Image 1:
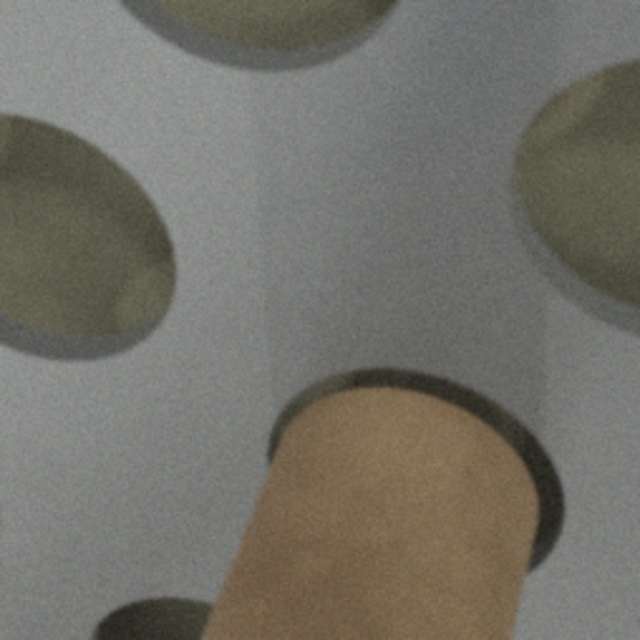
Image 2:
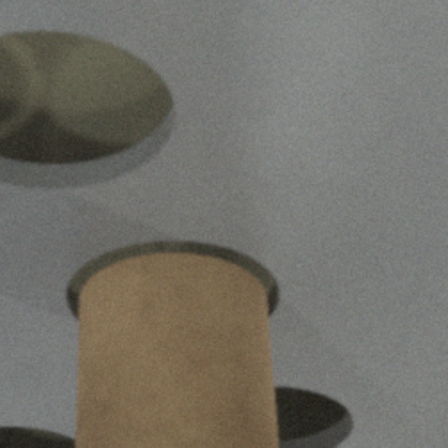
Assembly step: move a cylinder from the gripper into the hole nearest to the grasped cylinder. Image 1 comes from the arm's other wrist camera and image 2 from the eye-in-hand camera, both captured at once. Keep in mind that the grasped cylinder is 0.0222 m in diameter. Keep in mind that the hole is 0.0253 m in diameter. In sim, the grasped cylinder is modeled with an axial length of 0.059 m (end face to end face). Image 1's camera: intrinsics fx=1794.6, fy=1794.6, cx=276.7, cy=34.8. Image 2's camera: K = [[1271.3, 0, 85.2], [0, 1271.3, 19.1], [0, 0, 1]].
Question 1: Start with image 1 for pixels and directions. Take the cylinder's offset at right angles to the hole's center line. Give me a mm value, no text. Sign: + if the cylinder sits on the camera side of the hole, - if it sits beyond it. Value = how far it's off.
-0.7

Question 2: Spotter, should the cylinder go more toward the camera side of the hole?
Yes
